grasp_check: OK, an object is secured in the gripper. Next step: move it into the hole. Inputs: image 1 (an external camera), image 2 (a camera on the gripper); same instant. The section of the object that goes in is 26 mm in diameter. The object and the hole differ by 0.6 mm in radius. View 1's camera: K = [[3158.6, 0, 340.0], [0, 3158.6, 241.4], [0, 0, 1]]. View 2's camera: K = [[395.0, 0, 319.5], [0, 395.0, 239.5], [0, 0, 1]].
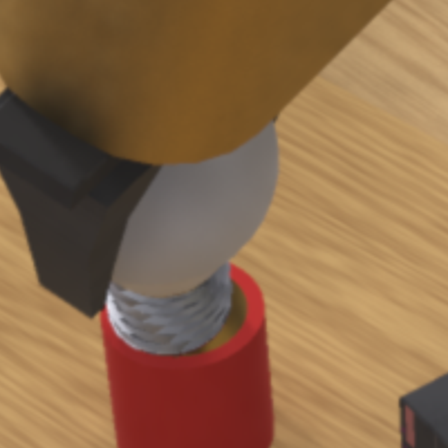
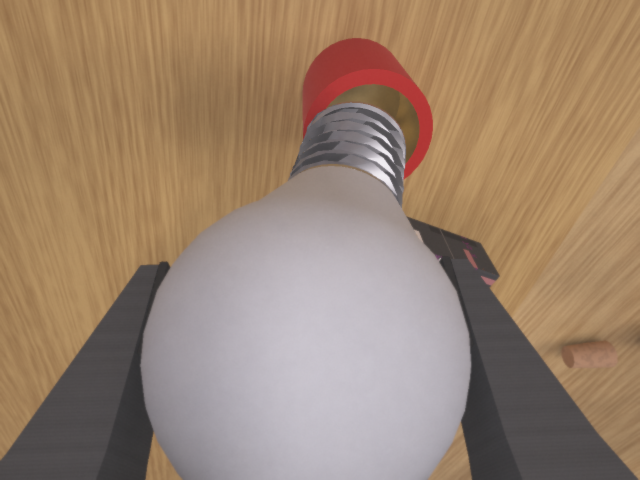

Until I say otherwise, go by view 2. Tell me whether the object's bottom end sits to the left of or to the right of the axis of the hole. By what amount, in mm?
Left, 3.6 mm
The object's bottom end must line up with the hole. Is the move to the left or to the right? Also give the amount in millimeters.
Right, 3.6 mm
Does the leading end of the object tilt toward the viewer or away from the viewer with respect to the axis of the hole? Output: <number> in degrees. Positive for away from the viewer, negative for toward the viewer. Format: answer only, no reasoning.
-5
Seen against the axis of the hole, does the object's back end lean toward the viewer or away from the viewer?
Away
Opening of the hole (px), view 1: [182, 310]
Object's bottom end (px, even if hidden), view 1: [170, 304]
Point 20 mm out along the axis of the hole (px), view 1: [174, 239]
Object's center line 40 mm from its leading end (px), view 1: [156, 202]
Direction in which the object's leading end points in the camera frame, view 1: [0.02, 0.51, 0.86]
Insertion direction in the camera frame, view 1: [0.04, 0.74, 0.68]
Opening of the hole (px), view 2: [367, 137]
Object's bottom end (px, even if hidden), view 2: [355, 146]
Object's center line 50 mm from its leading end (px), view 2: [315, 314]
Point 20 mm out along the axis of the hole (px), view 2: [379, 173]
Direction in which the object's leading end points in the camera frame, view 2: [0.19, -0.73, 0.66]
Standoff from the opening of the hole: 5.1 mm
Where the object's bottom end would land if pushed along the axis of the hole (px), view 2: [353, 137]
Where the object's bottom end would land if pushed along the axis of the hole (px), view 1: [172, 321]
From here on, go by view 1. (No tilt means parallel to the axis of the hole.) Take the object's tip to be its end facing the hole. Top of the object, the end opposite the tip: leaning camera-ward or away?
Camera-ward
